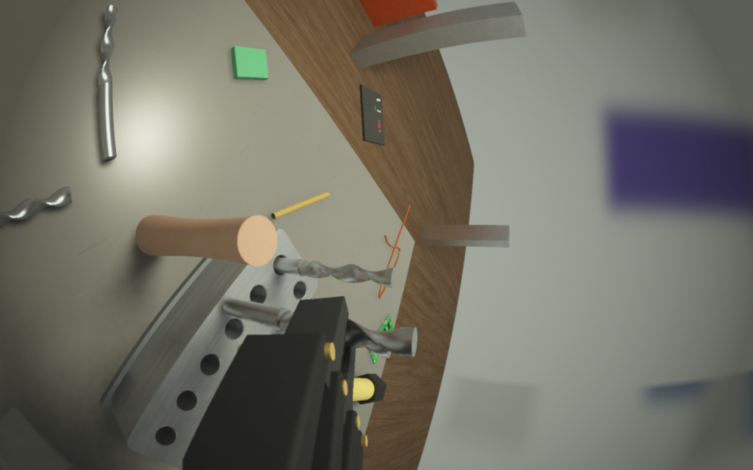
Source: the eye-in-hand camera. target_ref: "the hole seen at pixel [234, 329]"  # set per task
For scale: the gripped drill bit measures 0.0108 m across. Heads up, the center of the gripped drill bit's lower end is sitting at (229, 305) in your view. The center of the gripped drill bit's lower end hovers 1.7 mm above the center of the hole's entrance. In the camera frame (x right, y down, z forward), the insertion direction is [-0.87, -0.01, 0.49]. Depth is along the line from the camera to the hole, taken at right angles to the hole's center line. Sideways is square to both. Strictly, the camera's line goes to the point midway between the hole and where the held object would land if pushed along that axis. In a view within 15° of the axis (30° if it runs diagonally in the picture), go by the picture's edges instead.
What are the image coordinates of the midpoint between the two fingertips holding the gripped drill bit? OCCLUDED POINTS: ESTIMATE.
(328, 323)
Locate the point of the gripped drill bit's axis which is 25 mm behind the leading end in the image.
(254, 312)
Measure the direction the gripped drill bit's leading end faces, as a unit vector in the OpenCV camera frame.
[-0.87, 0.04, 0.49]
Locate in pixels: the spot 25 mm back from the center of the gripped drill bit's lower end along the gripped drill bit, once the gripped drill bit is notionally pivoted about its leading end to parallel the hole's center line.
(254, 314)
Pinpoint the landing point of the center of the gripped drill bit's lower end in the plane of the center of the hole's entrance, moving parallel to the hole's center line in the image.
(228, 305)
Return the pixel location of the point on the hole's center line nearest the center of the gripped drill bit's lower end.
(236, 330)
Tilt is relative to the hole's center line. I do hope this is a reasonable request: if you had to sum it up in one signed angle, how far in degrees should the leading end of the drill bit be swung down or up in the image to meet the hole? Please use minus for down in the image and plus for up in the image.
+2.9°
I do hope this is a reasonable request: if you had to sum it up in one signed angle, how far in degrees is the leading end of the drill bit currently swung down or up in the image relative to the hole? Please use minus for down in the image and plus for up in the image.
-2.9°
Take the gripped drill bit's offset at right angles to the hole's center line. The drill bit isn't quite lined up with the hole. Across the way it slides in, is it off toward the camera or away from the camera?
toward
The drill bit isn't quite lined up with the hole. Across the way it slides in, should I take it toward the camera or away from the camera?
away
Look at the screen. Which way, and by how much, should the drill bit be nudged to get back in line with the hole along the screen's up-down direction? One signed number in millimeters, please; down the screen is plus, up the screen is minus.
+12.2 mm
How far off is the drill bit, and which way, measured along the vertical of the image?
12.2 mm toward the top
